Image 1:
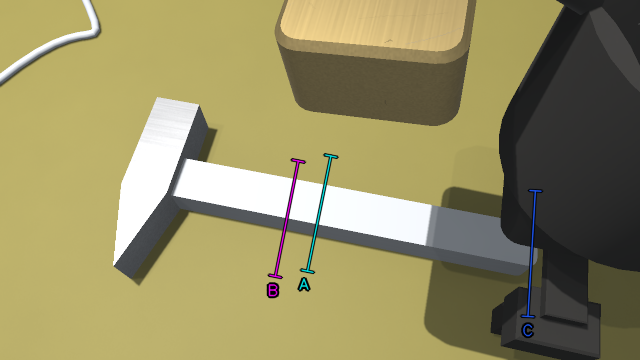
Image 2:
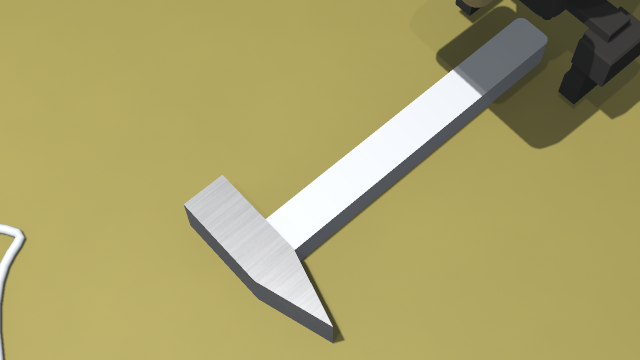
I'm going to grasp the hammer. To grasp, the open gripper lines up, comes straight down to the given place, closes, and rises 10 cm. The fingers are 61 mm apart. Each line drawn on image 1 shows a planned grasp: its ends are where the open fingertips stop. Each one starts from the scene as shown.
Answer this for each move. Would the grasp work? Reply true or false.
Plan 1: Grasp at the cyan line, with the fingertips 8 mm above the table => true
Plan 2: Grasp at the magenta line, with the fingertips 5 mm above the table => true
